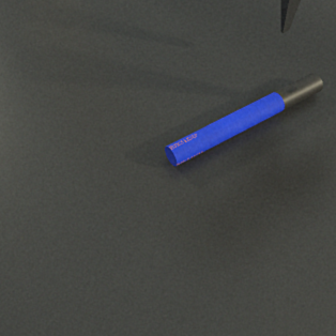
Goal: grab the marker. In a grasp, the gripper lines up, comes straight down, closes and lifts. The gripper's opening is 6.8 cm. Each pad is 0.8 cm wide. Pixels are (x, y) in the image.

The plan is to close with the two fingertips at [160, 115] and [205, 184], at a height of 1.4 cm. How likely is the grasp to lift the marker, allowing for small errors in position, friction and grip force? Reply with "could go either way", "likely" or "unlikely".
unlikely
